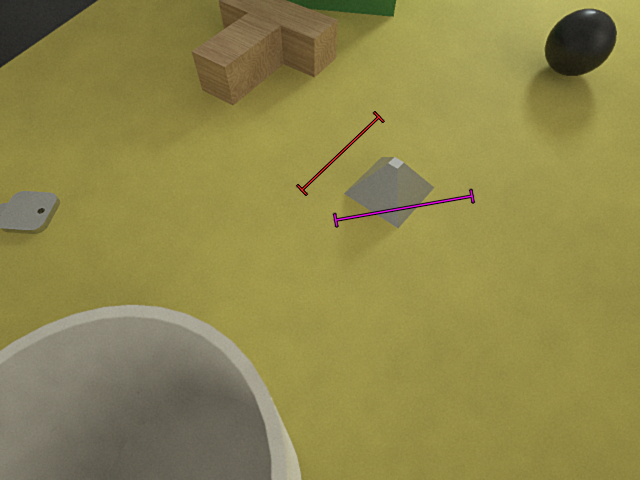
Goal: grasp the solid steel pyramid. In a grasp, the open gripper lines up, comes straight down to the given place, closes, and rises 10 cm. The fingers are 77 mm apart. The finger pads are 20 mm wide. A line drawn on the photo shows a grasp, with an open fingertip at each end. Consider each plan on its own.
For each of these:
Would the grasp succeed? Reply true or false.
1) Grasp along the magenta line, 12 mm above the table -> false
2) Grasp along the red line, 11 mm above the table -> false
